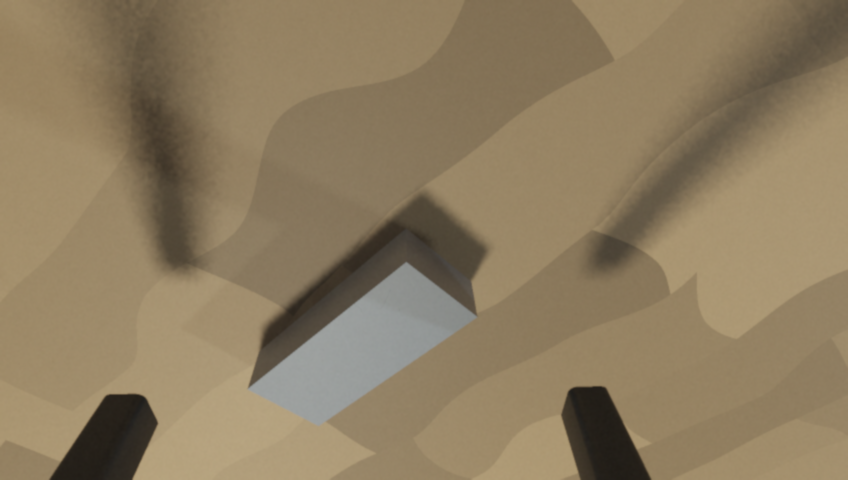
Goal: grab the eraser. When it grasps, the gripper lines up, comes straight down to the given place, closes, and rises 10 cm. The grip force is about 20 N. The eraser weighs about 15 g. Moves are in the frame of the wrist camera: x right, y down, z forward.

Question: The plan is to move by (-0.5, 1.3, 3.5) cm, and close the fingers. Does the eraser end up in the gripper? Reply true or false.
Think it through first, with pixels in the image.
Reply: Open fingertips: (199, 415) and (514, 409)
Their height above the table: 0.7 cm
Way in: clear.
The fingers overlap it by 0.6 cm from their tips.
They only catch its edge, so the first finger pushes it aside.
Answer: false
